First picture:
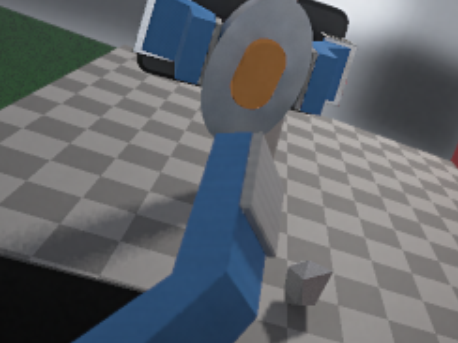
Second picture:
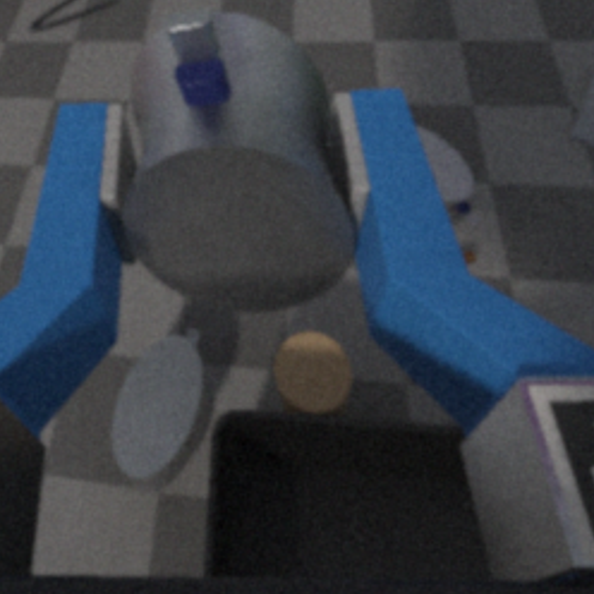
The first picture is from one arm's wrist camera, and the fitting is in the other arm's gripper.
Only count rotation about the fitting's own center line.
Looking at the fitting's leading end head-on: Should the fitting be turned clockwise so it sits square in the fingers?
no
